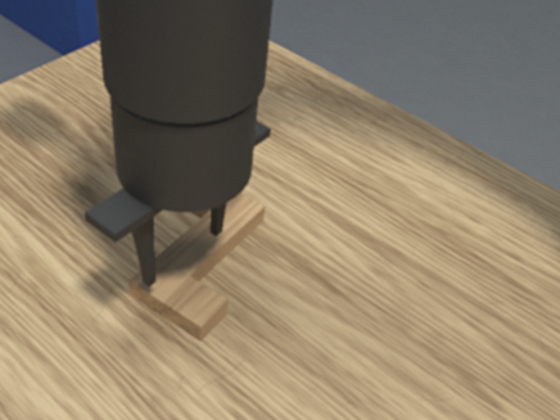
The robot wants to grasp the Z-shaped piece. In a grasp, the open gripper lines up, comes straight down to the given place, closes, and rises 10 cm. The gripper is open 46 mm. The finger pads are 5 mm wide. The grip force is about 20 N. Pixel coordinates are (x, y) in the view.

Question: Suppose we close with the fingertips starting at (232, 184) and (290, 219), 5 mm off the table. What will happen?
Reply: The fingers miss it, and close on air.
